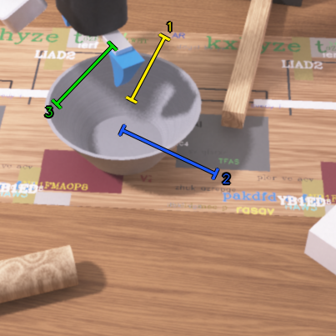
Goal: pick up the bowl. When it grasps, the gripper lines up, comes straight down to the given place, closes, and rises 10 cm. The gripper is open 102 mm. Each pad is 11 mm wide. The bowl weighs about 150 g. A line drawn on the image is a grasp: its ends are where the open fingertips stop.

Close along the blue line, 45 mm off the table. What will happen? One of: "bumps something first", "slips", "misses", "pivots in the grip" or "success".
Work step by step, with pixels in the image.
Open fingertips: [122, 130] and [215, 173]
Way in: clear.
The fingers overlap it by 13 mm from their tips.
Width at the pads: 13 mm
Once gripped, the pads press on it about 25° from head-on.
Weight: about 150 g
Center of mass: [124, 126], 69 mm horizontally from the middle of where it's gripped
That's more twist than the pads can resist.
Answer: pivots in the grip
